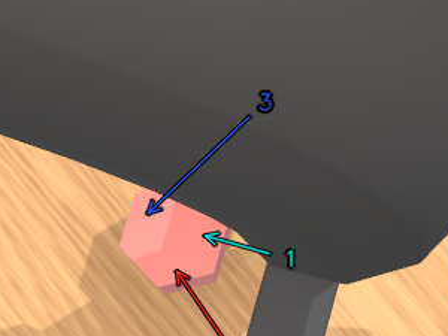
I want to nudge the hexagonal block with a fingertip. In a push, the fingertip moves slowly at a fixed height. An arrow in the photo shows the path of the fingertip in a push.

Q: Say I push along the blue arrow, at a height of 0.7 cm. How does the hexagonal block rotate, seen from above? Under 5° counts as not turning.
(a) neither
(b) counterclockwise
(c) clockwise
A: b
